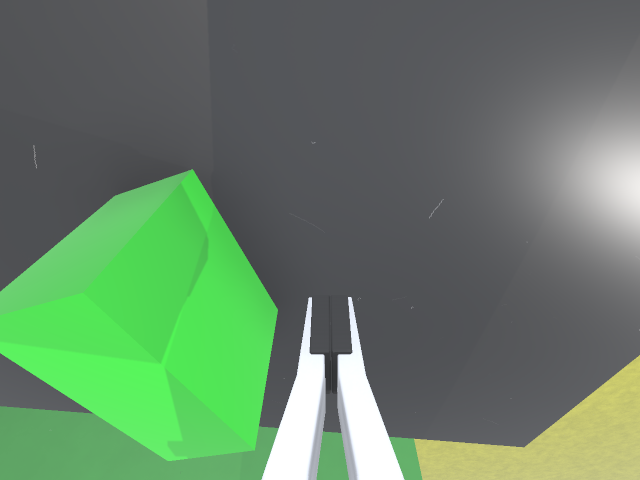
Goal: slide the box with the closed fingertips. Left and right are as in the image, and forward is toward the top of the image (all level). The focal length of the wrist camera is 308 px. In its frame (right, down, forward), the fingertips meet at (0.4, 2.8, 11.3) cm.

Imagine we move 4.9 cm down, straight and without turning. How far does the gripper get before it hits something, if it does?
All the way
